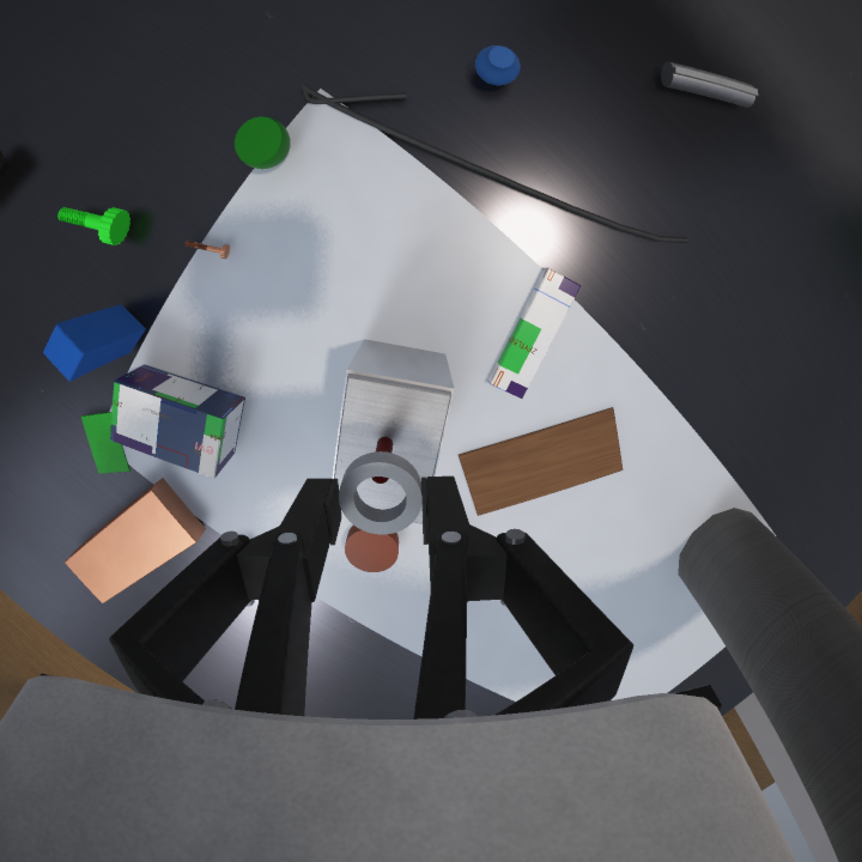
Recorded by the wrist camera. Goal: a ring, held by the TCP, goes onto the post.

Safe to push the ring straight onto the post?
Yes. It's lined up and straight, so guide it straight on.
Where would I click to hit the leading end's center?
(381, 487)
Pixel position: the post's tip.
(380, 475)
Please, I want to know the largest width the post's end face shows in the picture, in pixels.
18 px
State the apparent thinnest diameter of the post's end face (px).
16 px
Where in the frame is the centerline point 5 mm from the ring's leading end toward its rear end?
(380, 495)
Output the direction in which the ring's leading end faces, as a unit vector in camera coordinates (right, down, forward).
[-0.04, -0.37, 0.93]
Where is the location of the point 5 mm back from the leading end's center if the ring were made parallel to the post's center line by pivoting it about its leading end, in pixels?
(380, 495)
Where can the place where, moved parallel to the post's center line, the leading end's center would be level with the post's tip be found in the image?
(383, 476)
